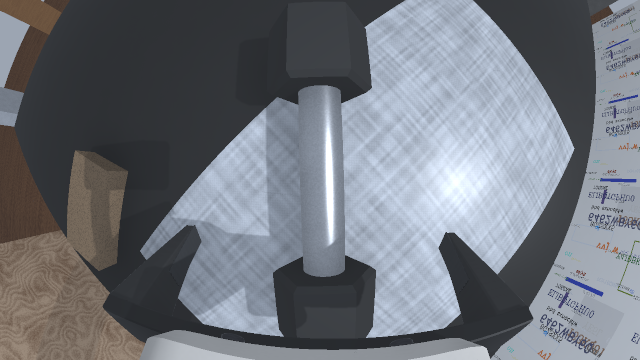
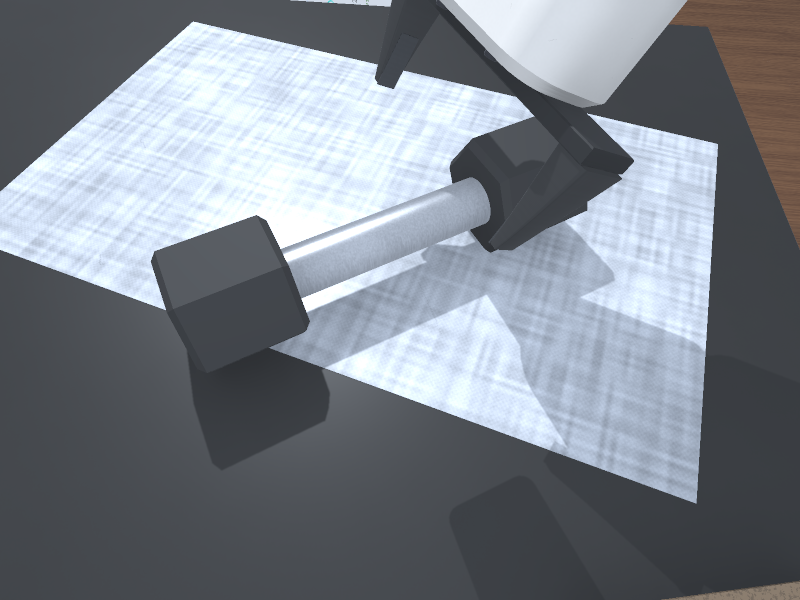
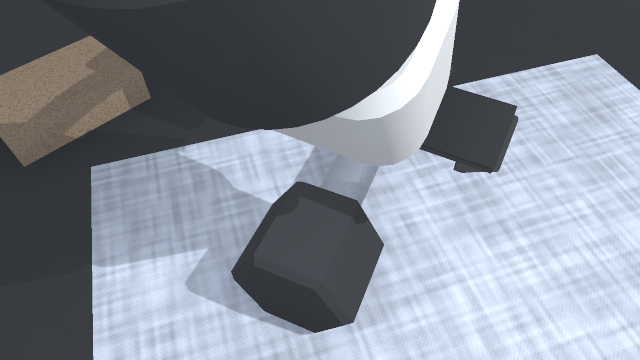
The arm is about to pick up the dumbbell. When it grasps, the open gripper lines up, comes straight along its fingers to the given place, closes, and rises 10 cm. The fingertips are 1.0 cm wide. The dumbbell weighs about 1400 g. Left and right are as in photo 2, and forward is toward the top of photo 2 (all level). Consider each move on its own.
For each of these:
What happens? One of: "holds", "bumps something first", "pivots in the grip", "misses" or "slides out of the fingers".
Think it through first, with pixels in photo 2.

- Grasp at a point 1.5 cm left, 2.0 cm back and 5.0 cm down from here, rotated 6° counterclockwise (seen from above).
Open fingertips: (349, 197) and (457, 348)
Their height above the table: 1.7 cm
Way in: clear.
The fingers overlap it by 2.7 cm from their tips.
Width at the pads: 2.4 cm
Once gripped, the pads press on it head-on.
Weight: about 1400 g
Center of mass: (387, 236)
The pads can hold that.
Answer: holds

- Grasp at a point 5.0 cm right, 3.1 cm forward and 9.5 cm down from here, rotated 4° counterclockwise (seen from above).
Open fingertips: (461, 191) and (558, 307)
Their height above the table: -2.8 cm
Way in: a finger hits the table at (494, 147).
Answer: bumps something first

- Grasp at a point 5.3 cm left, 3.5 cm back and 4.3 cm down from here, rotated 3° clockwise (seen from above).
Open fingertips: (285, 206) and (349, 383)
Their height above the table: 2.4 cm
Way in: clear.
The fingers overlap it by 1.9 cm from their tips.
Width at the pads: 2.6 cm
Once gripped, the pads press on it about 10° from head-on.
Weight: about 1400 g
Center of mass: (387, 236)
That's more twist than the pads can resist.
Answer: pivots in the grip

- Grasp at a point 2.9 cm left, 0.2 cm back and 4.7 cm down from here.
Open fingertips: (333, 167) and (413, 315)
Their height above the table: 2.0 cm
Way in: clear.
The fingers overlap it by 2.4 cm from their tips.
Width at the pads: 2.3 cm
Once gripped, the pads press on it head-on.
Weight: about 1400 g
Center of mass: (387, 236)
The pads can hold that.
Answer: holds
